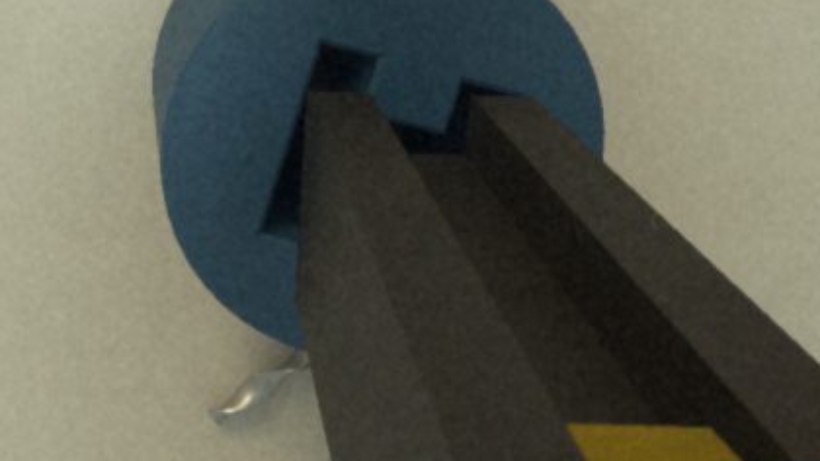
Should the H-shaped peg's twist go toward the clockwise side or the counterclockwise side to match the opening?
clockwise
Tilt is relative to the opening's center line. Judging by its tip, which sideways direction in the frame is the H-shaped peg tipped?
Right
